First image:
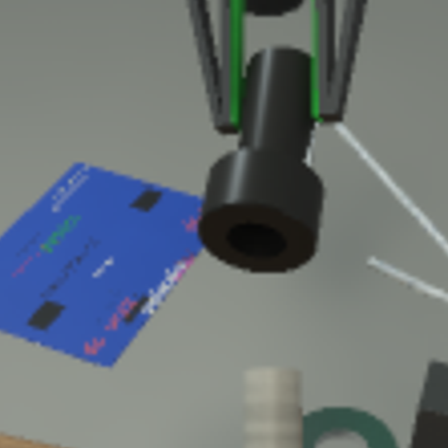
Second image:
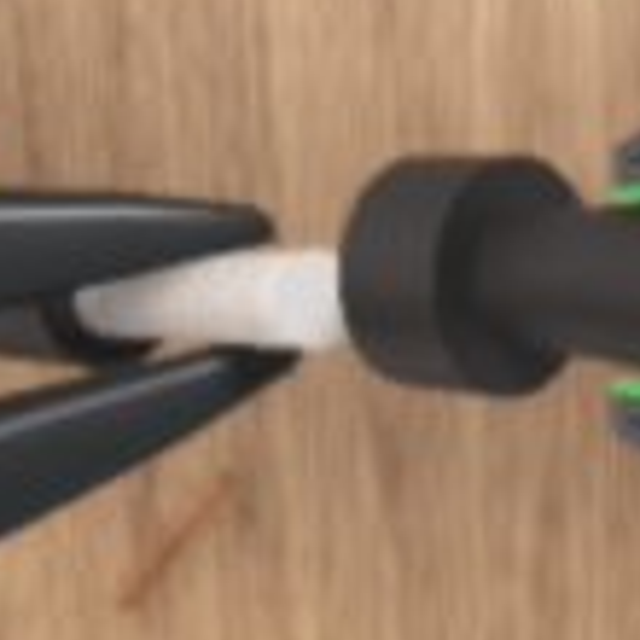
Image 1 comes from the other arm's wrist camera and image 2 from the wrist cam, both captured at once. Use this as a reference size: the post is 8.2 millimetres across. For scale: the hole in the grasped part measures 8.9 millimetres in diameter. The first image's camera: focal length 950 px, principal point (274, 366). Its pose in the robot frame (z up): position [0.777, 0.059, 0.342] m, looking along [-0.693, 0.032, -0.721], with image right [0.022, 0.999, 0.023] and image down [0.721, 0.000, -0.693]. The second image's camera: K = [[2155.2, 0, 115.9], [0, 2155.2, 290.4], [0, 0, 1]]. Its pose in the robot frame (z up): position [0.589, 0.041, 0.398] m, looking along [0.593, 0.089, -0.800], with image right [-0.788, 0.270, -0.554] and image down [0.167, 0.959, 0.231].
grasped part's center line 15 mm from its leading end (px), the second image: (574, 281)
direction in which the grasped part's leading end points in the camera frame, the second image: [-0.62, -0.06, 0.78]
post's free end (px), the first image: (272, 371)
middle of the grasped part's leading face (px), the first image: (256, 241)
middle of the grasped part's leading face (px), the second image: (418, 270)
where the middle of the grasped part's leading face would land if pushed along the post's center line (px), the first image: (256, 372)
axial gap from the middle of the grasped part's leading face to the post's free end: 19 mm
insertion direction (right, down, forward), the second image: [-0.31, 0.00, 0.95]

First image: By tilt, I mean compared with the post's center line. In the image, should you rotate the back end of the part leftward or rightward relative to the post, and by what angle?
Leftward, 9°

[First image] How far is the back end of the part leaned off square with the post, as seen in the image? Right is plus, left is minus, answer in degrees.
9°

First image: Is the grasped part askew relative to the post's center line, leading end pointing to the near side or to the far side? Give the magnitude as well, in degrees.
near side, 19 deg

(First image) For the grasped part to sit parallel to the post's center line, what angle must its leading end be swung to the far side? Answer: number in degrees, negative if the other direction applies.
19

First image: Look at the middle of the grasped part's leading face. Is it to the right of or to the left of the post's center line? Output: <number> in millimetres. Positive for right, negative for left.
-2

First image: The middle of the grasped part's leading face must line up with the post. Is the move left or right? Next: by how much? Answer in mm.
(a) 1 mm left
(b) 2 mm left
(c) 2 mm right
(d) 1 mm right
c
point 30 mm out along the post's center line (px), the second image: (488, 301)
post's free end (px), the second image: (318, 299)
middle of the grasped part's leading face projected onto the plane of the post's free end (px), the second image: (316, 272)

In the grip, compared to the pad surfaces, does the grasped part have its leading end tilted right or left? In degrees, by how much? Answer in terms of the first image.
left, 3 deg
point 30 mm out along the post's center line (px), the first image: (271, 168)

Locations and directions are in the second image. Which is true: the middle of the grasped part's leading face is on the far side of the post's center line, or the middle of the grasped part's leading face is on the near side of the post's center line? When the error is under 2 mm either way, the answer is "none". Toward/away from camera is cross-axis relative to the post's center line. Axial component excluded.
none

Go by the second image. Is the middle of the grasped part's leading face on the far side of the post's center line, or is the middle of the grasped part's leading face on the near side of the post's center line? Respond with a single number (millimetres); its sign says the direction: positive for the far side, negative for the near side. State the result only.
0
